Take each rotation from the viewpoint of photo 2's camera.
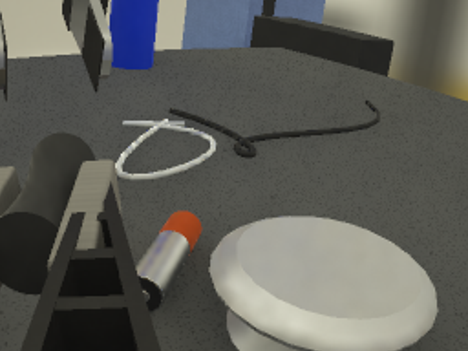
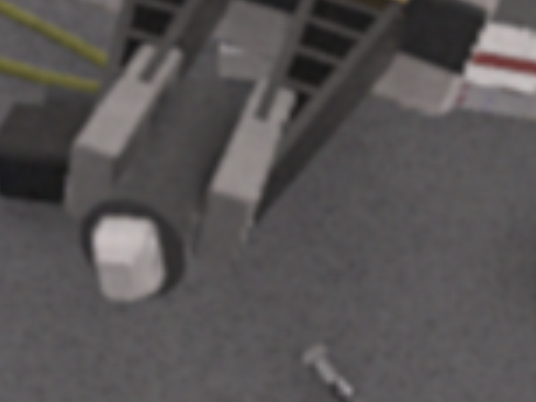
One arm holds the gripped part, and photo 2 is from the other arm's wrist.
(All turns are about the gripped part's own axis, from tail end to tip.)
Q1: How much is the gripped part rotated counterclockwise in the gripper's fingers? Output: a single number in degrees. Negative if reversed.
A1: 19
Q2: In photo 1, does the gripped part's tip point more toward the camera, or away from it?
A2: away
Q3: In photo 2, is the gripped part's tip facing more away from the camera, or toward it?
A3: toward
